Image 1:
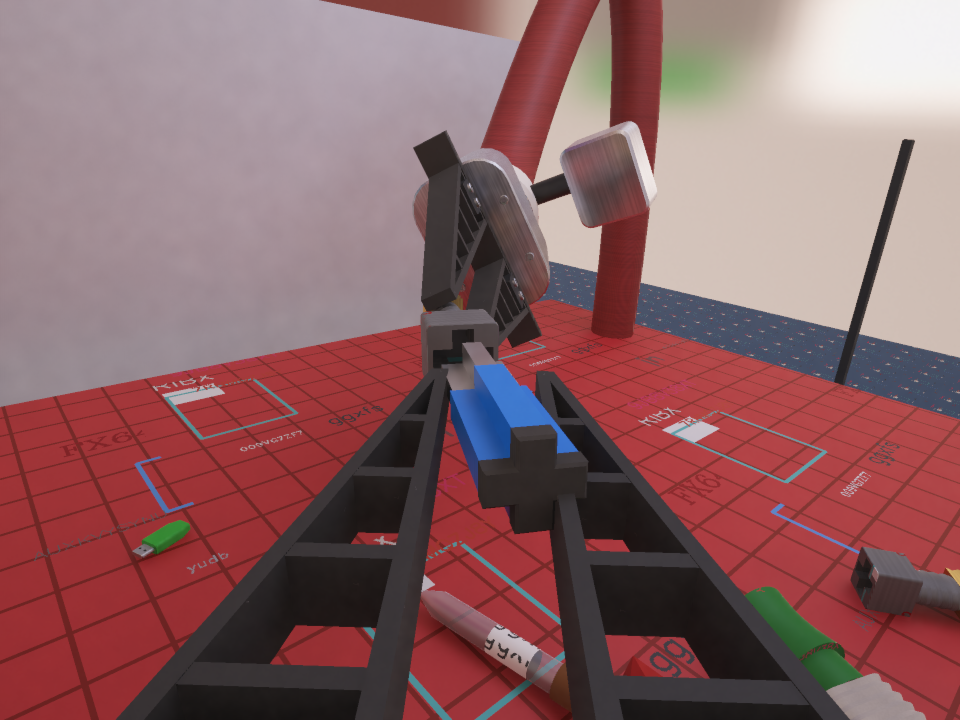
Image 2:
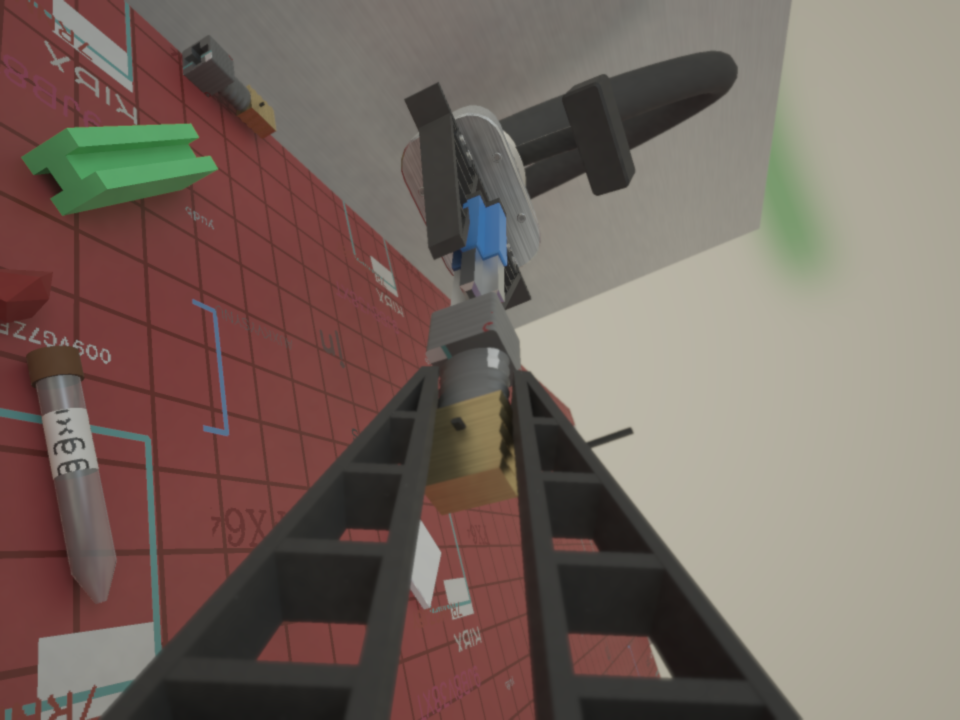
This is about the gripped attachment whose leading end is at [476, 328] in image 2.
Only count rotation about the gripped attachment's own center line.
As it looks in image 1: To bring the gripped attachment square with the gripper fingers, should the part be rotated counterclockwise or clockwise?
Counterclockwise
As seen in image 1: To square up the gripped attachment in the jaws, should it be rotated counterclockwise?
Yes
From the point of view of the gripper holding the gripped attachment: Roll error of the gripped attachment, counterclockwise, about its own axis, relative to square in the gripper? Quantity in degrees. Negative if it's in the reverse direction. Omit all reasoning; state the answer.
26
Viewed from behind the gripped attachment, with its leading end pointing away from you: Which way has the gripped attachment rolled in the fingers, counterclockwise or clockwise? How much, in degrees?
Counterclockwise, 26 degrees
